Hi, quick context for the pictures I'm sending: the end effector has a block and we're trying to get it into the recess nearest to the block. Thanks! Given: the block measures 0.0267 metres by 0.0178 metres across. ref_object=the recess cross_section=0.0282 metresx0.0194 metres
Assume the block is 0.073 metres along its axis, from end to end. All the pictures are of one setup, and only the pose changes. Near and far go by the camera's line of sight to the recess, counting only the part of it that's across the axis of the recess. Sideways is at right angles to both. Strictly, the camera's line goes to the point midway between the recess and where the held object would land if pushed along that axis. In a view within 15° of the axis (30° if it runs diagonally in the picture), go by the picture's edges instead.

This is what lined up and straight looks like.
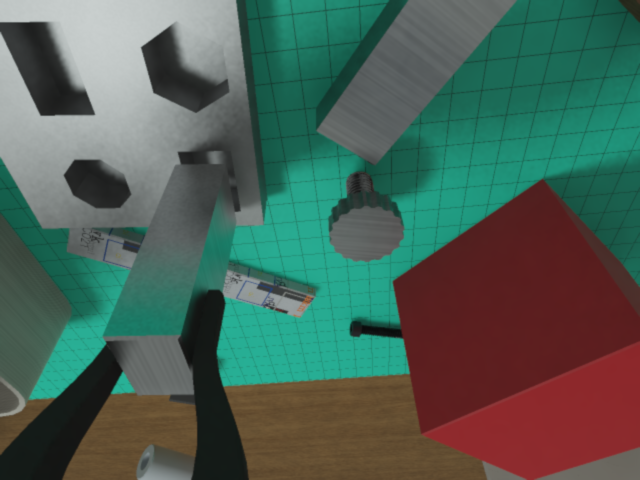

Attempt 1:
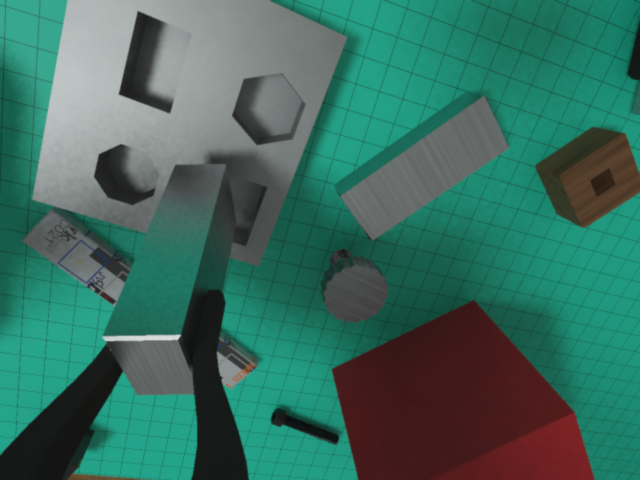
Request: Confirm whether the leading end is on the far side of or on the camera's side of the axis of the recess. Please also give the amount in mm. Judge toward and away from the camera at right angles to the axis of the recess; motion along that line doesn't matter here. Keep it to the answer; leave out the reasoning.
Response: 9.1 mm to the camera's side
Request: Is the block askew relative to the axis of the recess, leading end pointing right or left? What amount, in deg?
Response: 1 degree right
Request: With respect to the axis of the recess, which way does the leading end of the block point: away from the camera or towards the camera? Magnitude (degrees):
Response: 20 degrees towards
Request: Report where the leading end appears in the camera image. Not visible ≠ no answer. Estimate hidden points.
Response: (208, 193)
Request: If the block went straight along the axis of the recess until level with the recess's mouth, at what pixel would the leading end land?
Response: (211, 183)

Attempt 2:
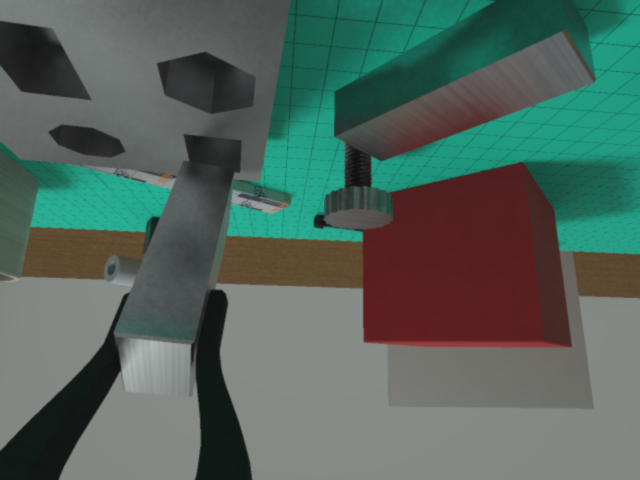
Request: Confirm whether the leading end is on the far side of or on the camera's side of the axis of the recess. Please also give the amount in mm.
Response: 5.0 mm to the far side
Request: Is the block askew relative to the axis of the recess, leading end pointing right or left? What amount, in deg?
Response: 7 degrees right
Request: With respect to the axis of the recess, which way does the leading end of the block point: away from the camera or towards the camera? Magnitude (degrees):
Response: 32 degrees away
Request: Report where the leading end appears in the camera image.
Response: (208, 193)
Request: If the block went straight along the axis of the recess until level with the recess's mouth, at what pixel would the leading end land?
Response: (211, 160)

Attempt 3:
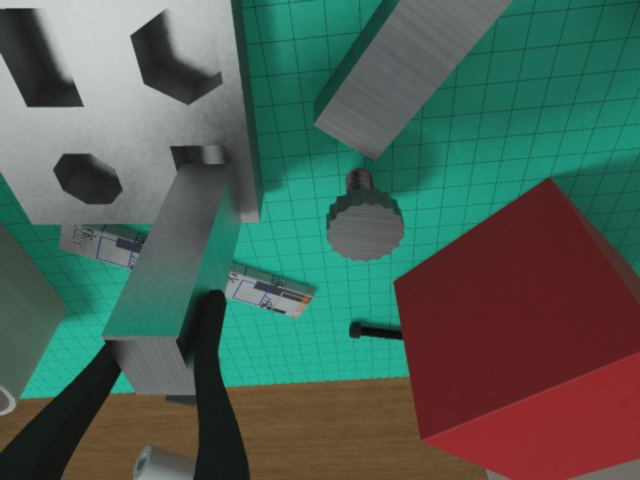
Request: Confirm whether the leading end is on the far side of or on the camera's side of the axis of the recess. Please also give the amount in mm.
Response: 2.6 mm to the far side
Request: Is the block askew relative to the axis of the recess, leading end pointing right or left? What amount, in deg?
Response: 1 degree right
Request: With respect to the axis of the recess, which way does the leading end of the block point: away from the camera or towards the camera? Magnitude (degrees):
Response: 1 degree towards
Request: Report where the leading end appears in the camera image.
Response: (213, 193)
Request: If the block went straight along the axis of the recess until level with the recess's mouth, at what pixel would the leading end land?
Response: (215, 188)

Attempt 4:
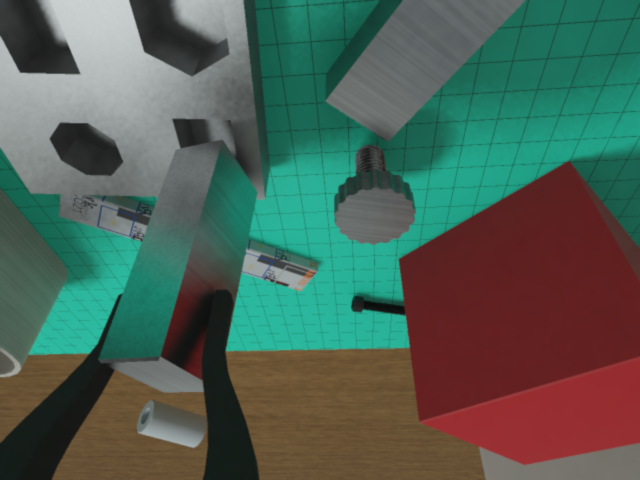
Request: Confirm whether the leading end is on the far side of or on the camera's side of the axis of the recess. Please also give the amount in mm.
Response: 1.8 mm to the far side
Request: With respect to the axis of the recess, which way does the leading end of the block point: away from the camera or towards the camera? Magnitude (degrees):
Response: 8 degrees towards
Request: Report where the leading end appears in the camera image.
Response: (219, 170)
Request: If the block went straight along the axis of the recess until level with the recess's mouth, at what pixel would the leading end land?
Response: (221, 162)

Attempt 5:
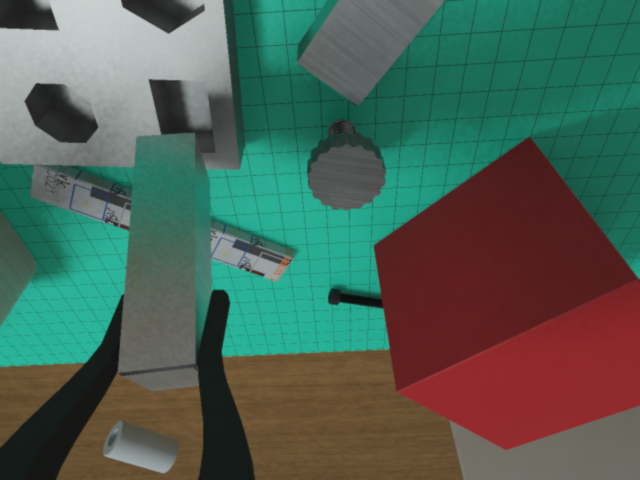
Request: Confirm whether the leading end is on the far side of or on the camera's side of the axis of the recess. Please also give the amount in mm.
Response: 4.9 mm to the far side
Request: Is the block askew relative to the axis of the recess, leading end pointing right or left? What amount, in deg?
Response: 16 degrees left
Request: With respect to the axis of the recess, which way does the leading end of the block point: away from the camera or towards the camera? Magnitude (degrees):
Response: 14 degrees towards
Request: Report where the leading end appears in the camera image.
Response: (176, 159)
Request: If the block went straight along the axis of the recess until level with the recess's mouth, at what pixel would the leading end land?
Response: (187, 132)

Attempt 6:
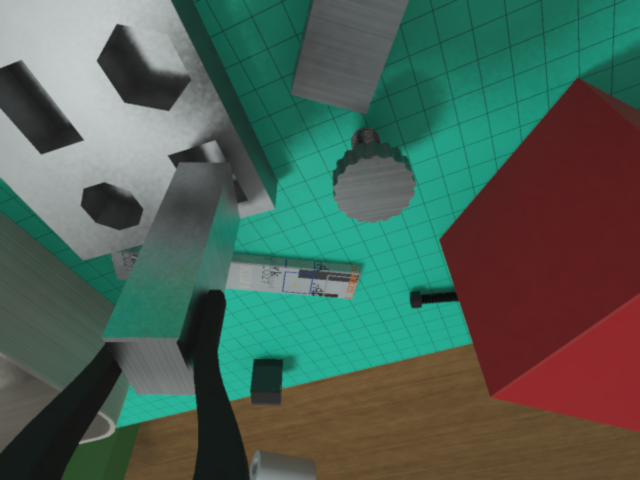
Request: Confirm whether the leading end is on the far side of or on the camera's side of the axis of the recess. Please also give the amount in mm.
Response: 0.6 mm to the far side
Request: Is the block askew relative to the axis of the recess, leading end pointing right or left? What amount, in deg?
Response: 1 degree right
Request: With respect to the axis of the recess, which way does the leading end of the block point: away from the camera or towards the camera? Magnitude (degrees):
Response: 1 degree towards
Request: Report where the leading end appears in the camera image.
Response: (211, 191)
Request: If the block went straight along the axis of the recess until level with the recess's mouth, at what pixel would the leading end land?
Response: (214, 181)

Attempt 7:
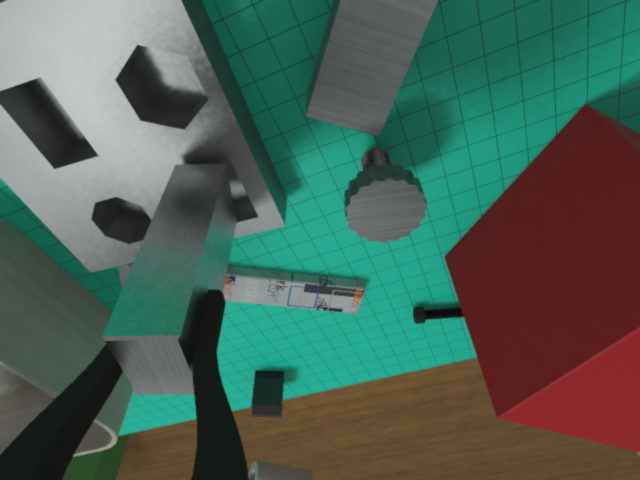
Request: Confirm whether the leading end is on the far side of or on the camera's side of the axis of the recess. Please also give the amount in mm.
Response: 1.4 mm to the camera's side
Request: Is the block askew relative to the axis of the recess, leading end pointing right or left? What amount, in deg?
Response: 0 degrees
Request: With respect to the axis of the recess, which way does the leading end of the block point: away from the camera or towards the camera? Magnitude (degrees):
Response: 1 degree towards
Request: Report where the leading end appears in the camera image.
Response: (208, 193)
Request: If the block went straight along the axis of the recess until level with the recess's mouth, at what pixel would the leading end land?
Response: (209, 188)
